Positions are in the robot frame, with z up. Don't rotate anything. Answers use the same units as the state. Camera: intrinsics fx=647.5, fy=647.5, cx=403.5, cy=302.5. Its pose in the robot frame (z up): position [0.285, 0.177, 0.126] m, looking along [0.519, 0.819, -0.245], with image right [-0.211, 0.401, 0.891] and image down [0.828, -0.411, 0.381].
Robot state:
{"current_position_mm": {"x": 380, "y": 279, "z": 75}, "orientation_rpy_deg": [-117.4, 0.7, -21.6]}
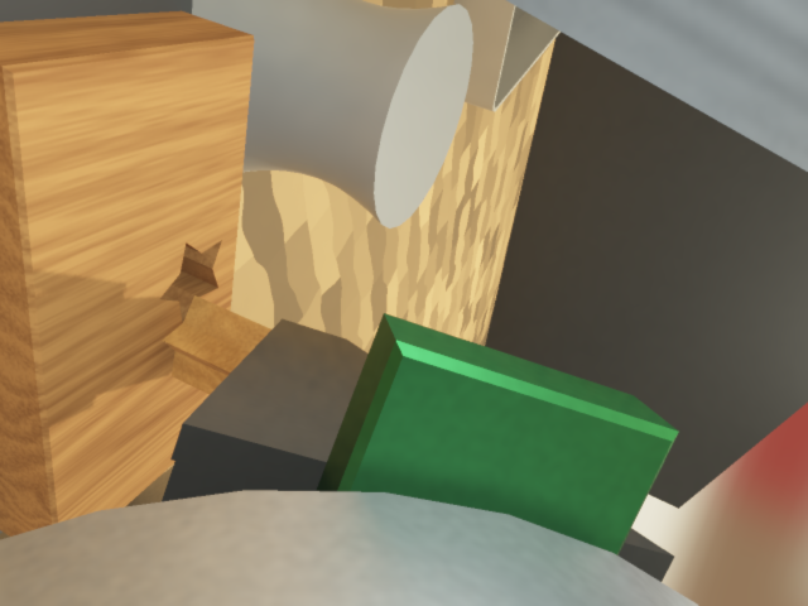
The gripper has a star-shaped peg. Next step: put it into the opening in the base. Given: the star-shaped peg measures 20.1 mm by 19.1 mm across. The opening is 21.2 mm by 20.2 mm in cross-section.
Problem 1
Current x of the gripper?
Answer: 380
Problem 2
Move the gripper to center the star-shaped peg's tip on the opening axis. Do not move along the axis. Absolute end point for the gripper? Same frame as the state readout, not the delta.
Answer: {"x": 365, "y": 280, "z": 75}
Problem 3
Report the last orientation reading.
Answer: [-117.4, 0.7, -21.6]
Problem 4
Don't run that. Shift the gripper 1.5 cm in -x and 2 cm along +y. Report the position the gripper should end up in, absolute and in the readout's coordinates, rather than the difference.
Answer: {"x": 365, "y": 299, "z": 75}
